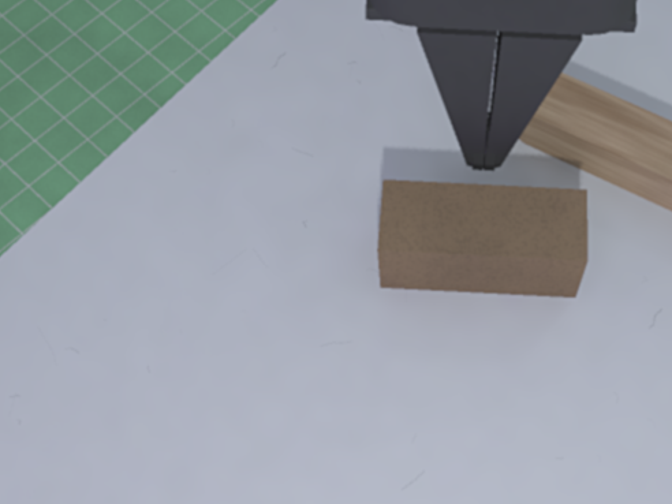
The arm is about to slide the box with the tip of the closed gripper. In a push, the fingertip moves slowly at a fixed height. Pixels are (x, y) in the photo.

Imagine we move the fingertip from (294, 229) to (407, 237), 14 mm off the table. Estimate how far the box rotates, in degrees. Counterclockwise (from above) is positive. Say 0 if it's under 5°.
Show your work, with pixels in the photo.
In the photo, it goes mostly right.
The center of mass is at (481, 239). Projected to the push's height, it's at (480, 244).
The push's line passes through the center of mass.
Pushing right, through the center of mass, slides it with almost no turn.
Answer: 0
